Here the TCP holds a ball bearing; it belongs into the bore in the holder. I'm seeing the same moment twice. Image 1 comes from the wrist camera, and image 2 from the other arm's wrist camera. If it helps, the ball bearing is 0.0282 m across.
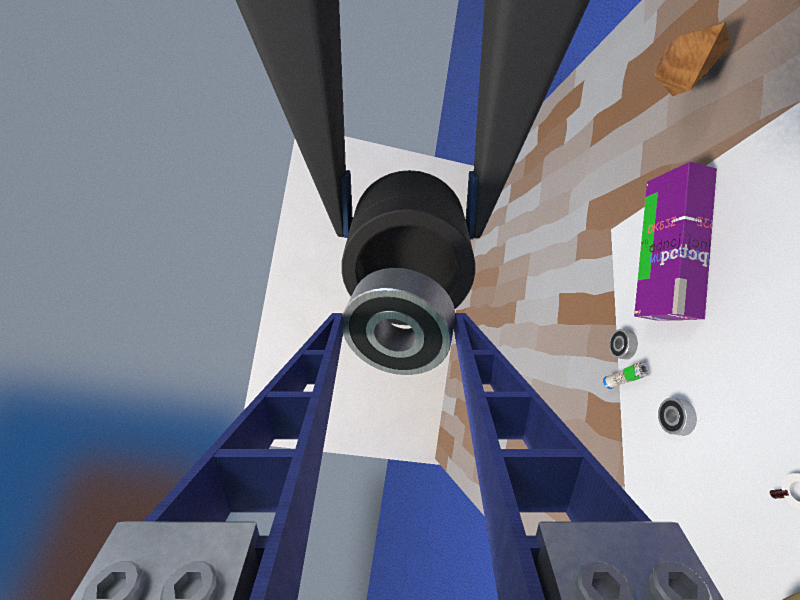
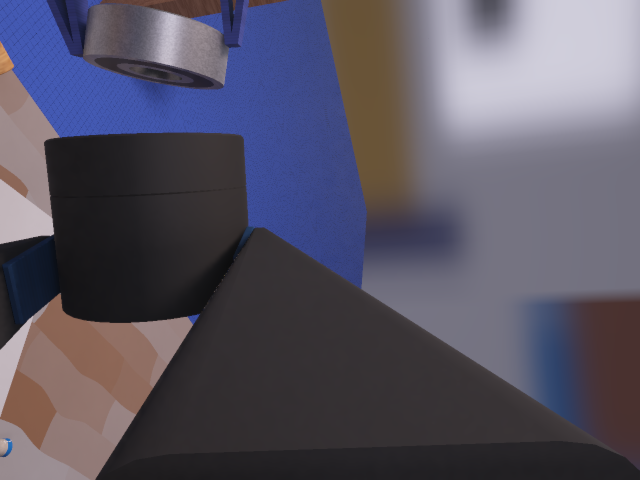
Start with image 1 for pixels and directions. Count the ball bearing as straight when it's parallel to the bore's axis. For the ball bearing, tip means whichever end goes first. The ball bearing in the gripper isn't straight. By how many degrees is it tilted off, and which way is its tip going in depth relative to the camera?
2°, tip toward the camera
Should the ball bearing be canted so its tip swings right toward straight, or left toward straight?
Left
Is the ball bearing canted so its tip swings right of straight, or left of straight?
Right
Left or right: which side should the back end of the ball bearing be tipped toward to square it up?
Right
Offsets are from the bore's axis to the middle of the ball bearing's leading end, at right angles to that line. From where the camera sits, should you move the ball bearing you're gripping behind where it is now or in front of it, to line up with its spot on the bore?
In front
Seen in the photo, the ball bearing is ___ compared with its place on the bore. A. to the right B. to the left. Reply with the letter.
B
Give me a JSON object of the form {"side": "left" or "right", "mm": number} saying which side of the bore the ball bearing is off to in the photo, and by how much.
{"side": "left", "mm": 1}
